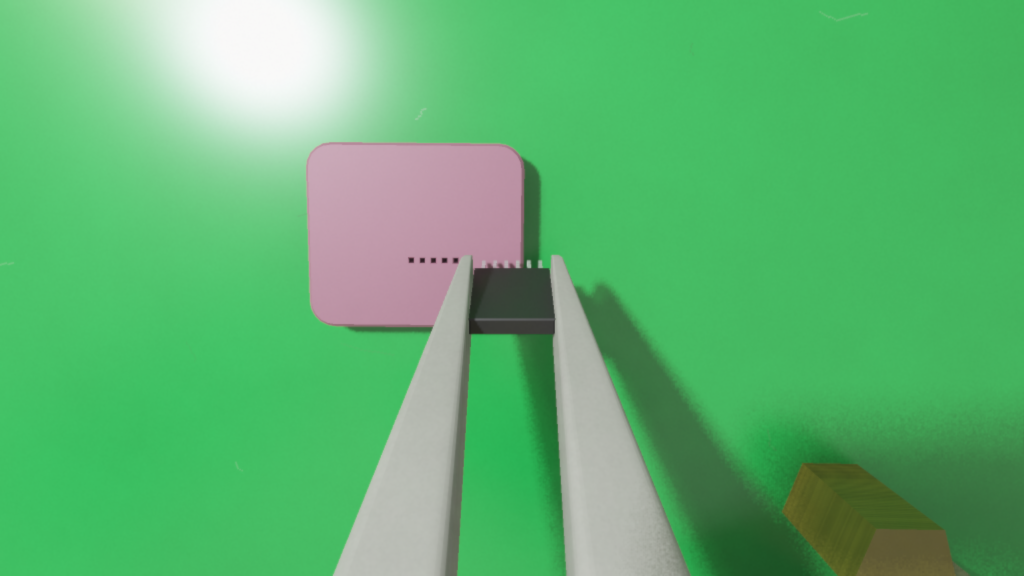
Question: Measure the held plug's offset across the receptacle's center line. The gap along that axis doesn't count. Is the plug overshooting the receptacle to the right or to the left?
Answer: right
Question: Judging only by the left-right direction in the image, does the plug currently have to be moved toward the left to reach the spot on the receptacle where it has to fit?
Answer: Yes
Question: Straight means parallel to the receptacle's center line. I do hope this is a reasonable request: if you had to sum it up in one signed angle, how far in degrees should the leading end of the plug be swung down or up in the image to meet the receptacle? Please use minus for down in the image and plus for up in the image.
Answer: -21°
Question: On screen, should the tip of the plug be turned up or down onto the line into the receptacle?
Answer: down
